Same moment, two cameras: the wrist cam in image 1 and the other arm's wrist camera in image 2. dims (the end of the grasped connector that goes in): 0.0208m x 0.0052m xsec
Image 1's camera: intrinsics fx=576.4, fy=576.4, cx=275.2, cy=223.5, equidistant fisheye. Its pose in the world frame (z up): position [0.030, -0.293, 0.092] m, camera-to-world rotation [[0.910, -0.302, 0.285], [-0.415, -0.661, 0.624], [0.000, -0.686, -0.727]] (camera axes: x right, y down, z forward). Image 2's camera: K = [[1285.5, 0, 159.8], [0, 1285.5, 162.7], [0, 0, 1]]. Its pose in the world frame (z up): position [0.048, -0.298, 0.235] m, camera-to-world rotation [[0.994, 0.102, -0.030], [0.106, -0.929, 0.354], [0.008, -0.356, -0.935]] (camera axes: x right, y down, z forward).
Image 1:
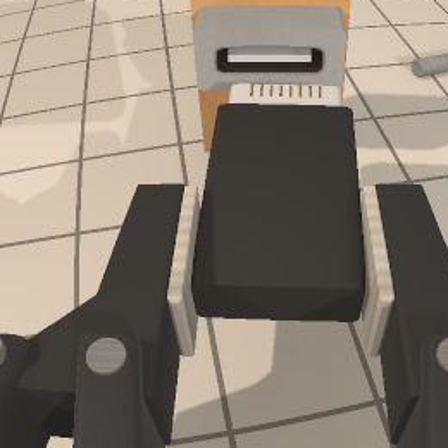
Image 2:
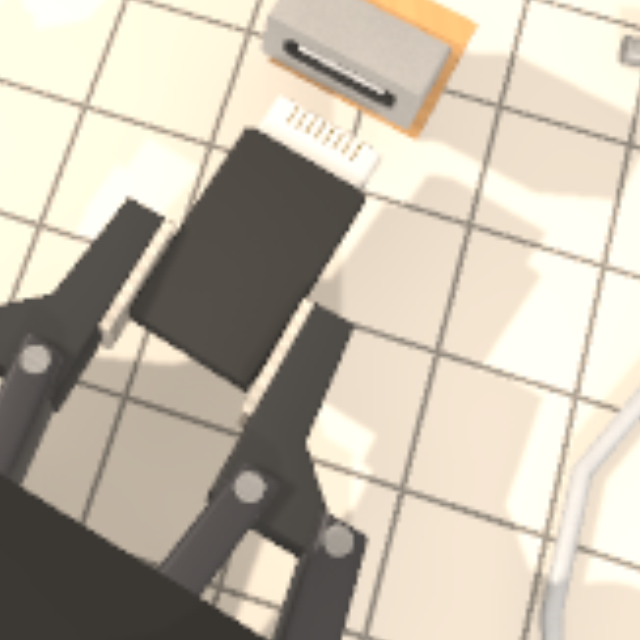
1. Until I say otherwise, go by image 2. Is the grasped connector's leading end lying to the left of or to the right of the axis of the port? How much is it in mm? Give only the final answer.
3.5 mm right
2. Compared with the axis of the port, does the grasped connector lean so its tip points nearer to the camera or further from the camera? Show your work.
If it were straight, the grasped connector would be seen about 67° from end-on
It's seen about 71° from end-on
Its tail end leans 71 - 67 = 4° further from the camera, so its tip points nearer to the camera
So: nearer
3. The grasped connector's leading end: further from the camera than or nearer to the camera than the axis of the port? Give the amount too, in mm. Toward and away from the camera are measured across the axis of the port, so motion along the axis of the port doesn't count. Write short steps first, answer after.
Image 2: tip at (329, 127), port at (338, 73)
Image 1: tip at (286, 94), port at (269, 60)
Let g be the gap along the axis, d the offset away from image 2's camera, and s the offset to the right in image 2
s ≈ 3.5 mm
In image 2 it looks 8.8 mm out along the axis: 0.9 g + 0.43 d = 8.8
In image 1 it looks 6.5 mm out along the axis: 0.51 g + 0.86 d + 0.05 s = 6.5
Solving: g = 8.7 mm, d = 2.2 mm
So: 2.2 mm further
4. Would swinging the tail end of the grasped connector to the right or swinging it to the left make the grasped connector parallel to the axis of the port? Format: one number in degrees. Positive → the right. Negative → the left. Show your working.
Tip at (329, 127)
30 mm back along its center line: (238, 271)
If it were straight, that would be at (243, 271)
The difference has a component of 4.2 px to the left
At about 6.05 px/mm, that's 4.2 / 6.05 = 0.7 mm
Its tail end leans asin(0.7 / 30) = 1° that way, so its tip points to the right
So: 1
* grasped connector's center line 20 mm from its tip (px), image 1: (283, 169)
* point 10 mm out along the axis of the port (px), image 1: (268, 87)
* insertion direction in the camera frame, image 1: [0.01, -0.73, 0.69]
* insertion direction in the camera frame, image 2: [0.52, -0.80, 0.31]
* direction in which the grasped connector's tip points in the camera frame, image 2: [0.54, -0.81, 0.24]
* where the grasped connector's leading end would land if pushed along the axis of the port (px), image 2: (353, 88)
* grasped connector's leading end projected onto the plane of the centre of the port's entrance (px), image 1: (285, 71)
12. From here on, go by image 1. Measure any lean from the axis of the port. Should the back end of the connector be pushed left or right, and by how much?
Right, 2°
